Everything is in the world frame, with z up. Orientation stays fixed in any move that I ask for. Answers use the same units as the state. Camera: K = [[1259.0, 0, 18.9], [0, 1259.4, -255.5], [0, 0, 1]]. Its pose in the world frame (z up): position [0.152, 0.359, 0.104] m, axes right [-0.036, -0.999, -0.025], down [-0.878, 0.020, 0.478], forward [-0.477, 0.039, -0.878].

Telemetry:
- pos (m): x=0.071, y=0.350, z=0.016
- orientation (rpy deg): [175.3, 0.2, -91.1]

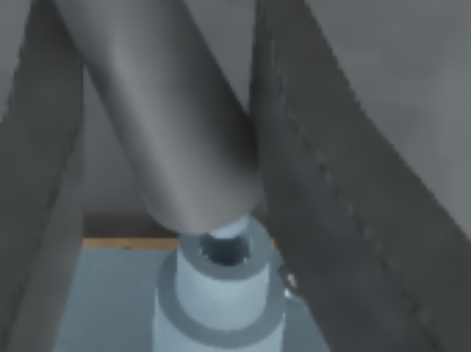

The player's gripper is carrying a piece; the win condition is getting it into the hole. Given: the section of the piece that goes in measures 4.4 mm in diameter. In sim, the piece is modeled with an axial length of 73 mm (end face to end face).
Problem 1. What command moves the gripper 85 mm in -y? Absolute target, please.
x=0.071, y=0.265, z=0.016
